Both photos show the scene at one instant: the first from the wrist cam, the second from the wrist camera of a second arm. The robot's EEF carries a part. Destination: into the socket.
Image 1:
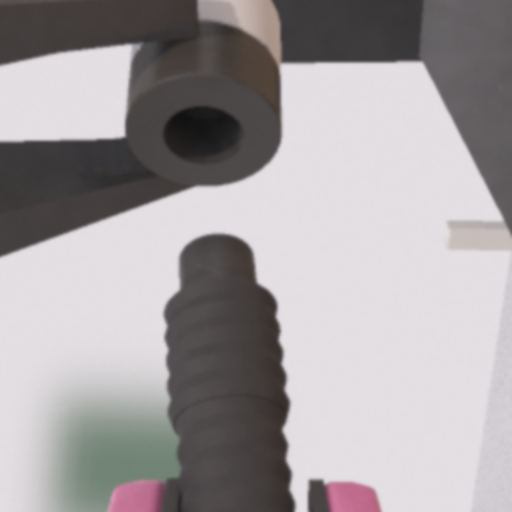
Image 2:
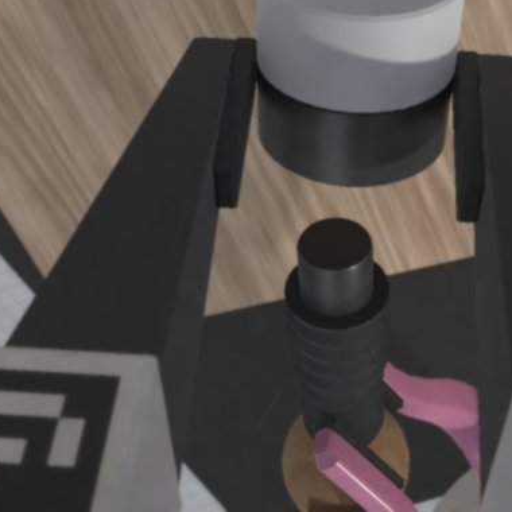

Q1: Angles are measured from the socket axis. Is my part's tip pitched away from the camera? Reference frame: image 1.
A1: Yes.

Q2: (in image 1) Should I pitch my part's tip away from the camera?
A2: No.

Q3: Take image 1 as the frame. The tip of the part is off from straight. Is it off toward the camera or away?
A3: away

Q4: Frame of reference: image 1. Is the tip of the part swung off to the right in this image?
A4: No.

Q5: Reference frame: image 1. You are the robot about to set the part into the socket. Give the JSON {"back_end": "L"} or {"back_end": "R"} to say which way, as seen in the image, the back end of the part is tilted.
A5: {"back_end": "R"}

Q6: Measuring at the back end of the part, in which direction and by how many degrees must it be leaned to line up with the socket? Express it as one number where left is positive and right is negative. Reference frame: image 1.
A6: +5°

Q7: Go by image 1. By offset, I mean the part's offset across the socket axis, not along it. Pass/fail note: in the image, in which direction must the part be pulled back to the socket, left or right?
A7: Left

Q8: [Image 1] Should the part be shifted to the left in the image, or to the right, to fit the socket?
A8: It should be shifted to the left.

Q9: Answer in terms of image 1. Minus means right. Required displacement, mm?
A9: 2.4 mm

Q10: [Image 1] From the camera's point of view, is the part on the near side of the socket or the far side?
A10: The far side.

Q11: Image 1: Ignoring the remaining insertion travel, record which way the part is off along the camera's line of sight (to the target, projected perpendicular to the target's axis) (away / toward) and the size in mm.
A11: Away, 1.4 mm
